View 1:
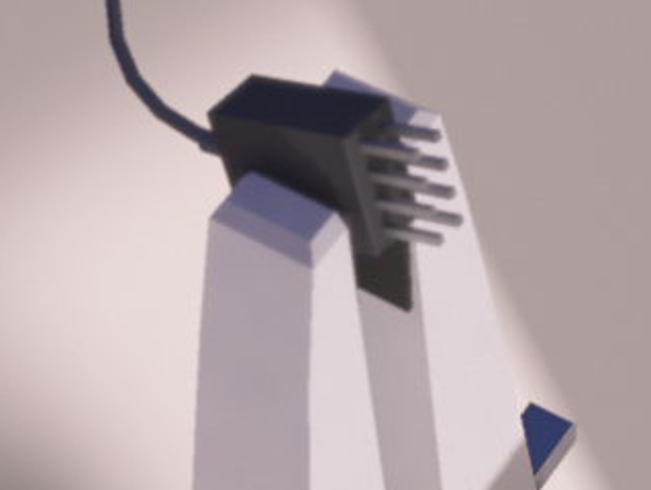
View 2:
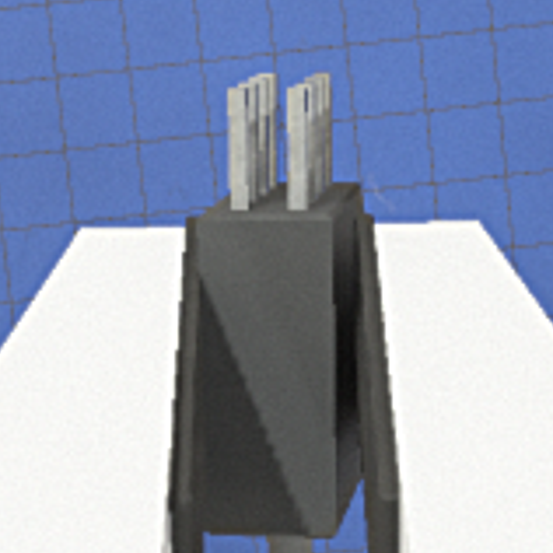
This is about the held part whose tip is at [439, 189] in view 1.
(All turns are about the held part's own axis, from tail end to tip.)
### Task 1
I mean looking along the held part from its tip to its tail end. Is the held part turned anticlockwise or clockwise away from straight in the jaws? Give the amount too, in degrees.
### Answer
clockwise, 9°

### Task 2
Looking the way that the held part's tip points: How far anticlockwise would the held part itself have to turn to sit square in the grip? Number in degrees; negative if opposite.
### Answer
-9

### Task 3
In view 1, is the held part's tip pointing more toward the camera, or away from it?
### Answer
toward

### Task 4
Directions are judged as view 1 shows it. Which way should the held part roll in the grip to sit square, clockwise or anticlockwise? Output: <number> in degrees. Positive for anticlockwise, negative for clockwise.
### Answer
9

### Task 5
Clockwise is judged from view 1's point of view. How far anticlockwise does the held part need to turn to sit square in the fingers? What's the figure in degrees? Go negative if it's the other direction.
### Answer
9
